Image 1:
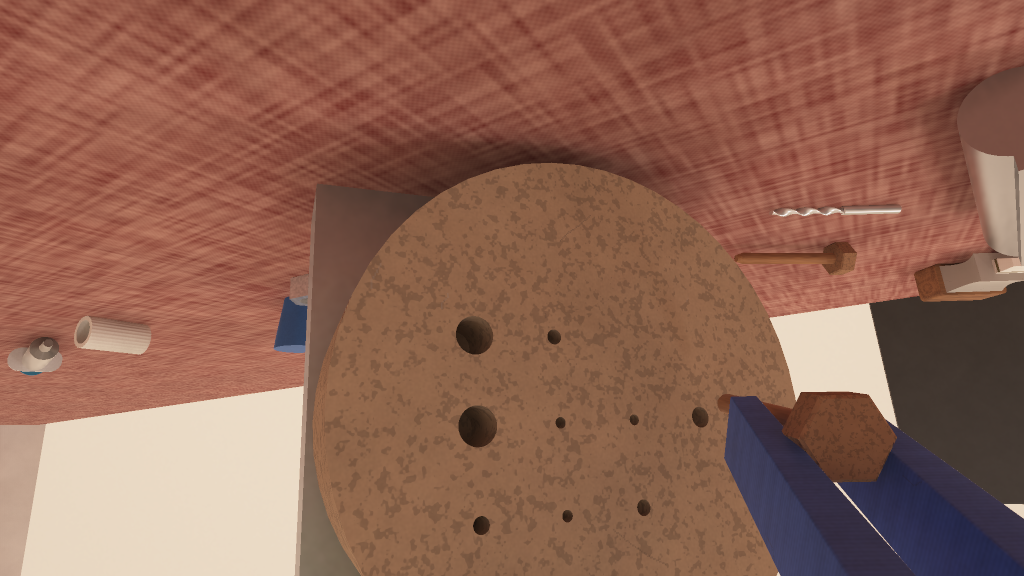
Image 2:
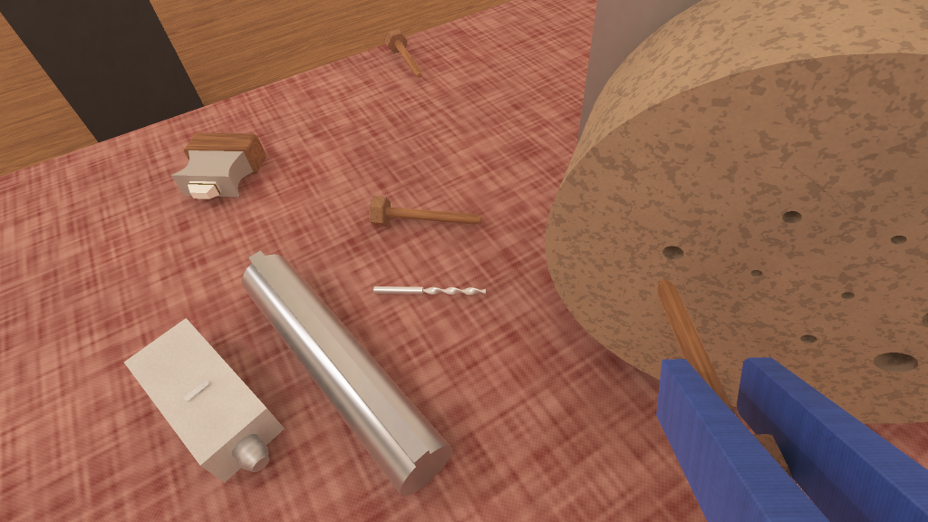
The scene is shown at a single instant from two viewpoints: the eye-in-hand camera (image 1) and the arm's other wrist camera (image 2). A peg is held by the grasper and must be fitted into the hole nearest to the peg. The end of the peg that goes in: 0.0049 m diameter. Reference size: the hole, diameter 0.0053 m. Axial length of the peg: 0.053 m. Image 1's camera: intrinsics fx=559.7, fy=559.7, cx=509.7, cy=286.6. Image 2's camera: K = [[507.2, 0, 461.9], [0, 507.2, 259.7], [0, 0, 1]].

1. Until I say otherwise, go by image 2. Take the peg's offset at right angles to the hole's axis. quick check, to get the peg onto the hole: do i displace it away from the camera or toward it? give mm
toward the camera, 3 mm
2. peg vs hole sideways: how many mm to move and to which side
1 mm, right
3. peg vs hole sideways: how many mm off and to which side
1 mm, left
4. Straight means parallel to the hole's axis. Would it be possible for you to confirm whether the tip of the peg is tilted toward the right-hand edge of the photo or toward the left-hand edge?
It is tilted toward the left-hand edge.
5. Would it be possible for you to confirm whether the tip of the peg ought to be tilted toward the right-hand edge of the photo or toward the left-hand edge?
It ought to be tilted toward the right-hand edge.
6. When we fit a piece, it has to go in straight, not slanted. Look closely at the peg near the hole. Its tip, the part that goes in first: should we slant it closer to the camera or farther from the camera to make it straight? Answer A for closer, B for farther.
A
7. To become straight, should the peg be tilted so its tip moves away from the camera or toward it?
It should be tilted so its tip moves toward the camera.
